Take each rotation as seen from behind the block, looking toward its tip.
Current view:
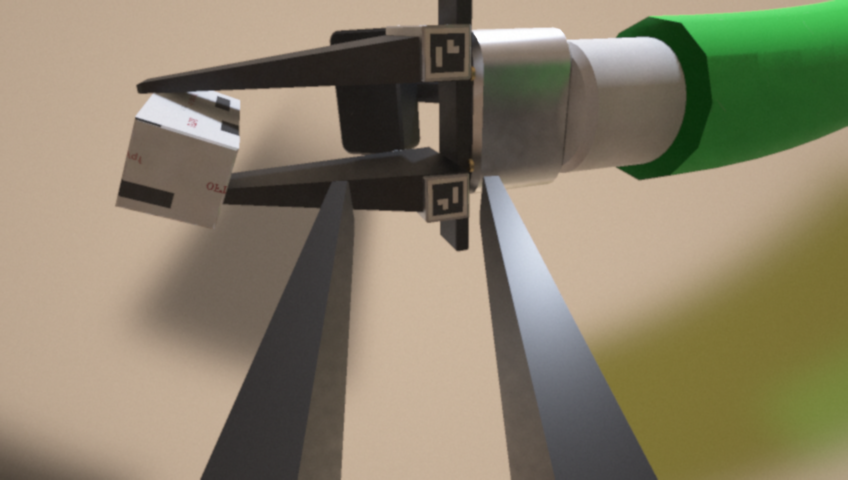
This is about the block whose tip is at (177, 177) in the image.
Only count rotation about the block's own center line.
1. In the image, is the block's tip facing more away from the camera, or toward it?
Toward
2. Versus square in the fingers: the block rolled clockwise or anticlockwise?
Anticlockwise
